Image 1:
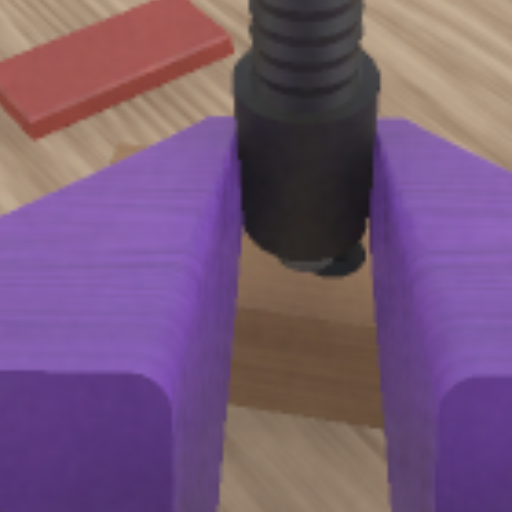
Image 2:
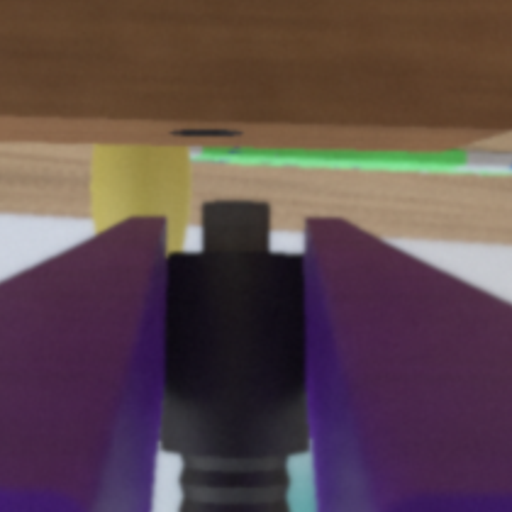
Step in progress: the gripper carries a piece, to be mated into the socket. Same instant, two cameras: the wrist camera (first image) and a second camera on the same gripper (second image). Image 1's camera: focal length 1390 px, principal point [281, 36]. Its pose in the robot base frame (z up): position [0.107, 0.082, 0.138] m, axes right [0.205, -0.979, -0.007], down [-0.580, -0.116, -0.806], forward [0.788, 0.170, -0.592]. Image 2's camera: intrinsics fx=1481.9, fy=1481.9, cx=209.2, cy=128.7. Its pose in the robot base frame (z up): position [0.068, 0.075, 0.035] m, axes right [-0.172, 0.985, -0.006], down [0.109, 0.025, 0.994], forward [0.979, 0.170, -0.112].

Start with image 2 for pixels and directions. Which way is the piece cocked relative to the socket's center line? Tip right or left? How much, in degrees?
0 degrees
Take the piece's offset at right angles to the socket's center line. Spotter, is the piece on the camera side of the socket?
Yes
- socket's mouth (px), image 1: [332, 253]
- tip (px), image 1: [305, 250]
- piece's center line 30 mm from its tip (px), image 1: [306, 36]
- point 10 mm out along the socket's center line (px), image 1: [333, 192]
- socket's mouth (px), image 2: [206, 133]
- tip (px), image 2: [235, 202]
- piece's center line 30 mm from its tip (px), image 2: [234, 501]
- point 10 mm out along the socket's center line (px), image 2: [205, 225]
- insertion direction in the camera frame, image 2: [0.01, -0.99, 0.11]
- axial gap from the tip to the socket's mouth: 8 mm
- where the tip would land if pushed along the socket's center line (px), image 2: [236, 125]
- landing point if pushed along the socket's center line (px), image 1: [305, 298]
